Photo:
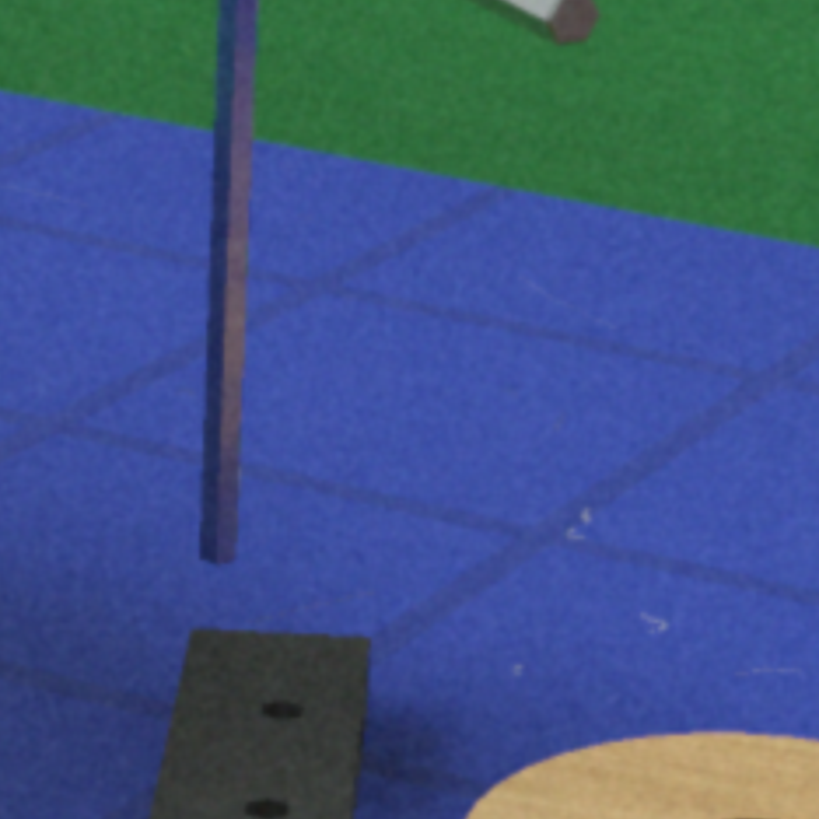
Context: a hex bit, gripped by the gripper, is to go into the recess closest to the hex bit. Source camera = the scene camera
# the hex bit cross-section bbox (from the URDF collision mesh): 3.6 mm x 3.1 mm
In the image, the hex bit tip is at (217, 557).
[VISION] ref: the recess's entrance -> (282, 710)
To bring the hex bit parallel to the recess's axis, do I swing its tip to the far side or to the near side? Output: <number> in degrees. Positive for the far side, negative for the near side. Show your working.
Tip at (217, 557)
30 mm back along its center line: (230, 230)
If it were straight, that would be at (225, 221)
The difference has a component of 7.6 px to the near side
At about 3.58 px/mm, that's 7.6 / 3.58 = 2.1 mm
Its top leans asin(2.1 / 30) = 4° that way, so its tip points to the far side
Answer: -4
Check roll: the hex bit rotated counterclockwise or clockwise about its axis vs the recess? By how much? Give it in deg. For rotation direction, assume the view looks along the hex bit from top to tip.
Can't tell exactly from this view: somewhere between 7° clockwise and 33° counterclockwise. I'd look again from closer, or from another side.
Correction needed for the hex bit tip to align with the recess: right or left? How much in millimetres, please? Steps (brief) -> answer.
Tip at (217, 557), recess at (282, 710)
Gap along the axis ≈ 13.9 mm
Pushed straight in, it lands at (214, 705)
Its miss has a component of 67.9 px left
Scale that way ≈ 11.52 px/mm
Offset = 67.9 / 11.52 = 5.9 mm
Answer: 5.9 mm right
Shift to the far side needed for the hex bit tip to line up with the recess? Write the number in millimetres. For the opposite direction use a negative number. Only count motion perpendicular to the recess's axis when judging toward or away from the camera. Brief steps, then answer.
Tip at (217, 557), recess at (282, 710)
Gap along the axis ≈ 13.9 mm
Pushed straight in, it lands at (214, 705)
Its miss has a component of 2.9 px to the far side
Scale that way ≈ 4.61 px/mm
Offset = 2.9 / 4.61 = 0.6 mm
Answer: -0.6
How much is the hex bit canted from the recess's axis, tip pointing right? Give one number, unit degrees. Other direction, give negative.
-1
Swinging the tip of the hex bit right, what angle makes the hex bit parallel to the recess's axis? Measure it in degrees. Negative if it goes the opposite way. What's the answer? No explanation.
+1
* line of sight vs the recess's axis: 66°
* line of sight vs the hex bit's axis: 64°
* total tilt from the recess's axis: 4°
